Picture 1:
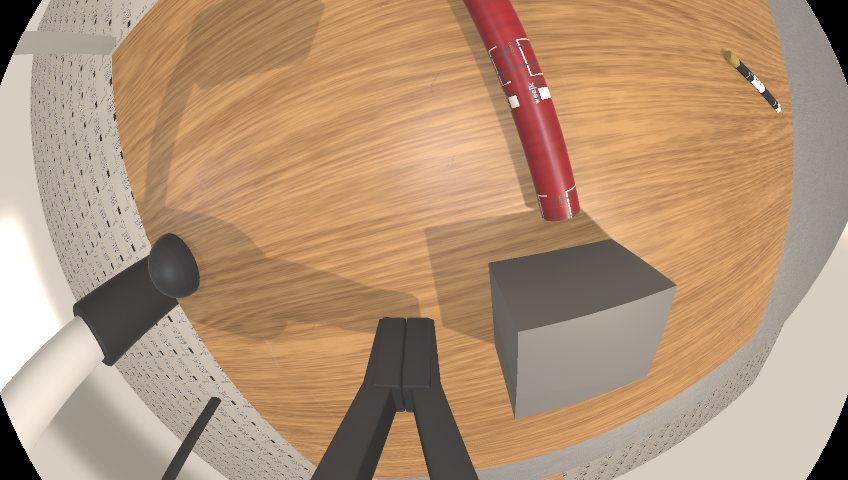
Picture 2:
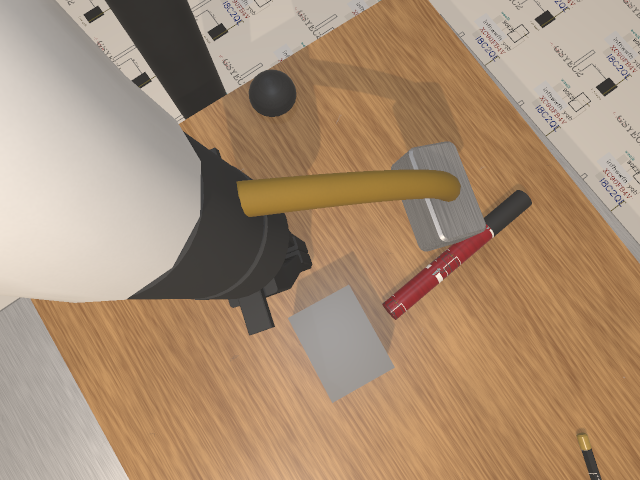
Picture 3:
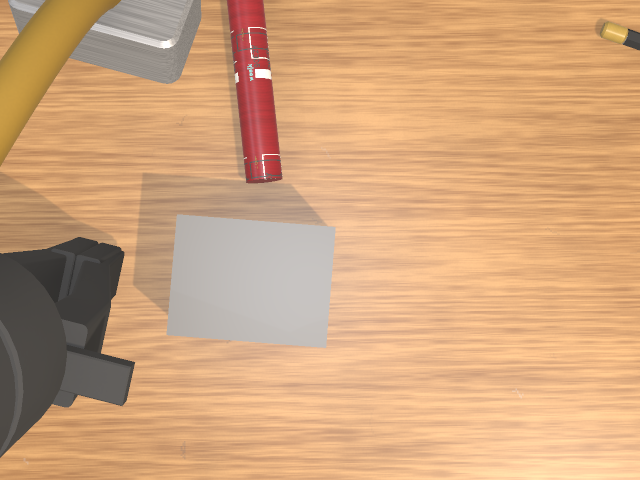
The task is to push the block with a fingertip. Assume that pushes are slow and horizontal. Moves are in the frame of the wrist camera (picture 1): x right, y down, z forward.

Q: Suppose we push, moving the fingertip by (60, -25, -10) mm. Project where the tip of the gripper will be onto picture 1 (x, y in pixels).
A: (550, 280)

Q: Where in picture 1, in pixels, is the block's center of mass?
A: (574, 323)

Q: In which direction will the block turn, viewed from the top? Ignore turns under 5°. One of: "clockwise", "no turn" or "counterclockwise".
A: clockwise

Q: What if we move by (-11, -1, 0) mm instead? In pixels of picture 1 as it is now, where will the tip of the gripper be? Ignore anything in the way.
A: (382, 331)
